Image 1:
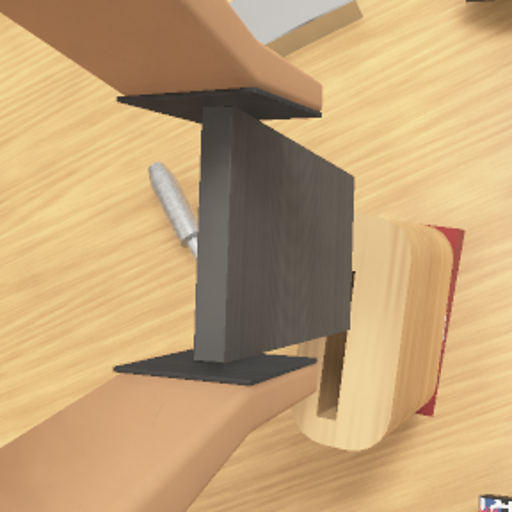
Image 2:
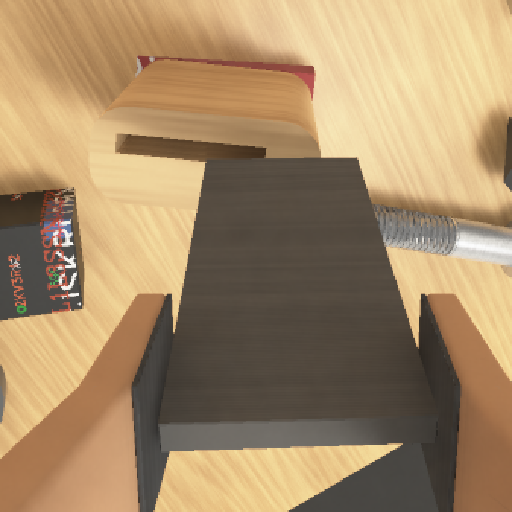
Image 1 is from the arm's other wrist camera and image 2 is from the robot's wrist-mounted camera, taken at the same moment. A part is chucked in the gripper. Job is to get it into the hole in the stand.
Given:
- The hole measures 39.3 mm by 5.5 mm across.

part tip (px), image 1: (342, 252)
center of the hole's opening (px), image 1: (335, 344)
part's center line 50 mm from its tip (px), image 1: (289, 244)
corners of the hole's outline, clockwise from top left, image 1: (335, 268), (355, 271), (336, 420), (316, 416)
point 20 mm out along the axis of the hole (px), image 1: (311, 352)
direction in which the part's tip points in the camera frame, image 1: [0.33, 0.04, 0.94]
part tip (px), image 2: (282, 167)
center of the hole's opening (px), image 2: (190, 150)
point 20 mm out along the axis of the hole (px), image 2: (180, 176)
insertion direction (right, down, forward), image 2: [-0.02, -0.30, 0.95]
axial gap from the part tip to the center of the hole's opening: 0.0052 m
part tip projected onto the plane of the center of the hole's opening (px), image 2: (282, 160)
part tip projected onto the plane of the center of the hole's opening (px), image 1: (348, 252)
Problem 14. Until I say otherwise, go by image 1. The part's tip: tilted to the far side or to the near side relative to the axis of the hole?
far side
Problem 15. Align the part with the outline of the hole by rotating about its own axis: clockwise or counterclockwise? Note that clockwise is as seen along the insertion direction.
clockwise
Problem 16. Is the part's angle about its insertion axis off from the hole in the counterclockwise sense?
Yes.
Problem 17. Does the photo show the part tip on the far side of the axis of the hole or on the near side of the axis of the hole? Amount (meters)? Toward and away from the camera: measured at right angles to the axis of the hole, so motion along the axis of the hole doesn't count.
near side, 0.0073 m
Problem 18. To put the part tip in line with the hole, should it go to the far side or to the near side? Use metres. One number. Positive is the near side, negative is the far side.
-0.0073
